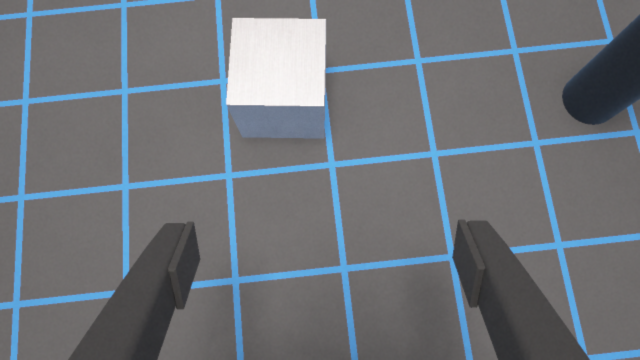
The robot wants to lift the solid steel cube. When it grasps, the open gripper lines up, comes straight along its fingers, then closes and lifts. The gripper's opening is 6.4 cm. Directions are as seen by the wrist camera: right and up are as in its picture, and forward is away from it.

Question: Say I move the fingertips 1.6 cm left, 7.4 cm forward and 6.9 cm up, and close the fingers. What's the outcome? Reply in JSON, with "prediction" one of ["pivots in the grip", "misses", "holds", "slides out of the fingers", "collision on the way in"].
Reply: {"prediction": "holds"}

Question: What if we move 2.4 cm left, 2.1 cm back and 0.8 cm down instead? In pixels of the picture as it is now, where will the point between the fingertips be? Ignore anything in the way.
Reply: (210, 288)

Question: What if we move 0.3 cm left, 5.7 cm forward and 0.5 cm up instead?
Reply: (317, 206)

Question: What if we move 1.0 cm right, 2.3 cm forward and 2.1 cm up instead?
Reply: (359, 159)

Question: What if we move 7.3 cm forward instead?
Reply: (323, 217)

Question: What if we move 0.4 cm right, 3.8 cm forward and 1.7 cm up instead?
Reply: (336, 171)

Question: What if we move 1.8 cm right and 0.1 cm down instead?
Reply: (397, 243)

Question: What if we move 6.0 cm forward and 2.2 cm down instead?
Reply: (322, 280)

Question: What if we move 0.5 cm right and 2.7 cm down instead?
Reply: (347, 348)
